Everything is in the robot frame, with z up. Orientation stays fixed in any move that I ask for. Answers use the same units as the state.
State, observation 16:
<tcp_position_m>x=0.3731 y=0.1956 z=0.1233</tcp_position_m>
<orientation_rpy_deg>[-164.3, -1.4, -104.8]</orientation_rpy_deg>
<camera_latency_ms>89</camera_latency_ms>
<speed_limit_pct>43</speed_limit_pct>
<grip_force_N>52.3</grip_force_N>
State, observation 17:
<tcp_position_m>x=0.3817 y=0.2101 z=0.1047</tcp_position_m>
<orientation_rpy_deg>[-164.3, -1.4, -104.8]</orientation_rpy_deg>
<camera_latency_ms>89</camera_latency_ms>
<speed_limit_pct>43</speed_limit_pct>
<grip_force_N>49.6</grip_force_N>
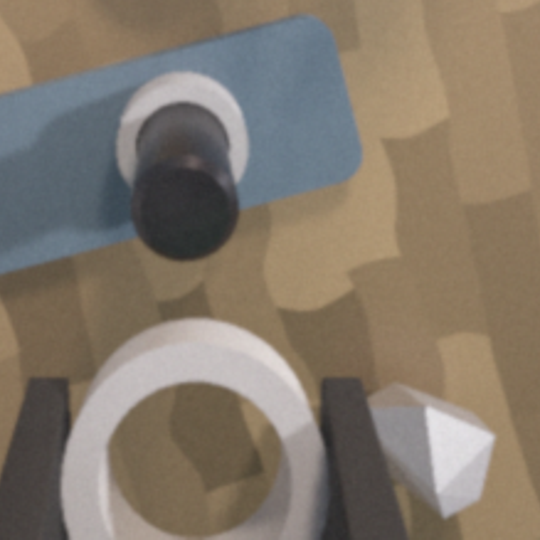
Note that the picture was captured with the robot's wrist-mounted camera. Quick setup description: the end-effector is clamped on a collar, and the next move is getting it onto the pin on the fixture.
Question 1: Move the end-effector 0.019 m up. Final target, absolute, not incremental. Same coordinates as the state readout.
x=0.3817 y=0.2101 z=0.1237
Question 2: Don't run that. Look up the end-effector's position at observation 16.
x=0.3731 y=0.1956 z=0.1233
